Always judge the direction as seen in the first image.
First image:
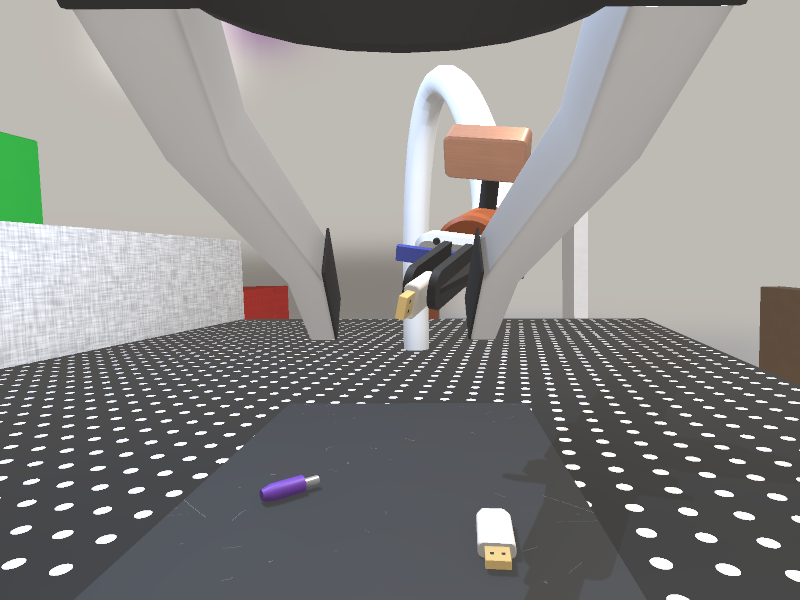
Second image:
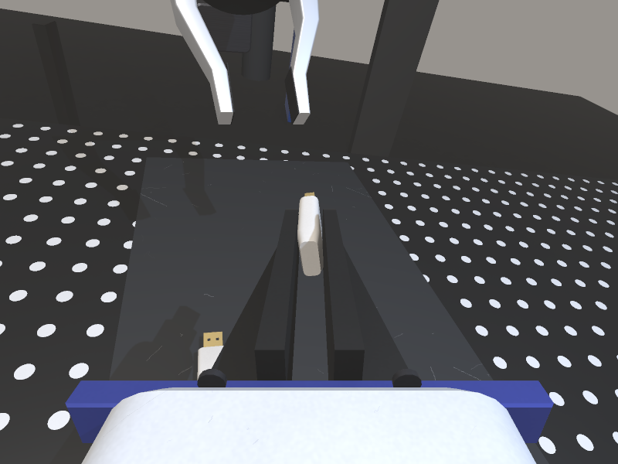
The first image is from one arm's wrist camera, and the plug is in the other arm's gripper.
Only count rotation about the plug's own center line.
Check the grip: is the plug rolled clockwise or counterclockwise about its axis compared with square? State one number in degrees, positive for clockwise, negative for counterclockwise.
7
